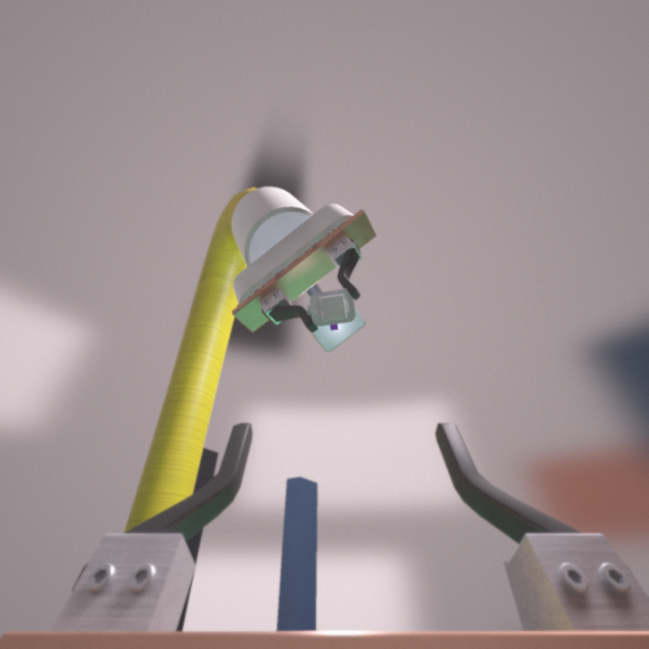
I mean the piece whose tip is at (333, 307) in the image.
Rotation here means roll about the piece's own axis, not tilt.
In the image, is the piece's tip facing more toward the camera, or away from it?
toward
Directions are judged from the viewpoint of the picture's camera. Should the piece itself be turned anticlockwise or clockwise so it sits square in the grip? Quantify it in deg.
29 degrees anticlockwise
